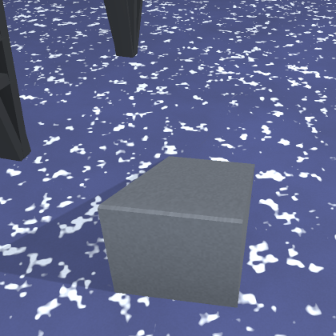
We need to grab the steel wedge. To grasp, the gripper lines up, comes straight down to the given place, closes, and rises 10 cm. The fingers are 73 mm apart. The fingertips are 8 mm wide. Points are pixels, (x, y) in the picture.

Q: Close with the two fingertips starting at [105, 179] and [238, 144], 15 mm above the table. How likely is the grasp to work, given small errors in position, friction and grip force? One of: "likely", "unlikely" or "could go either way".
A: unlikely
